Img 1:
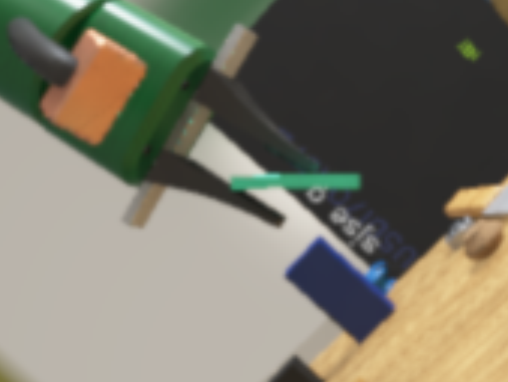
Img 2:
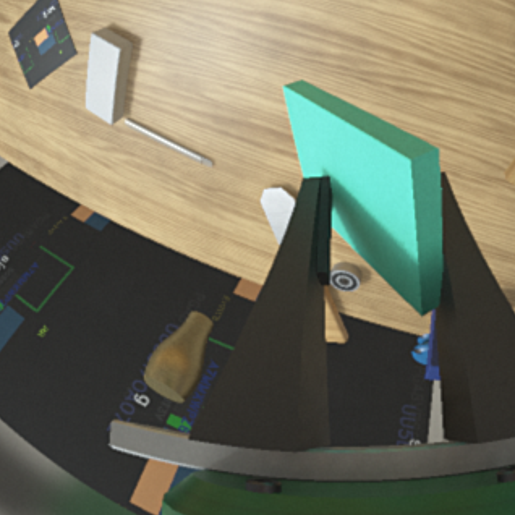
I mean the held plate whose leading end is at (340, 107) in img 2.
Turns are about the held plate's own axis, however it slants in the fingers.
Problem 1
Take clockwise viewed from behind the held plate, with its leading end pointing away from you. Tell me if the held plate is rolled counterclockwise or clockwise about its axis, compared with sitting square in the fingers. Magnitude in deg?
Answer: clockwise, 32°
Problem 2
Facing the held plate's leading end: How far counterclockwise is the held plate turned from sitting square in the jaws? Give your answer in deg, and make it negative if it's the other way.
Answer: 32
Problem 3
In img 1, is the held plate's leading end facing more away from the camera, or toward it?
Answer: toward
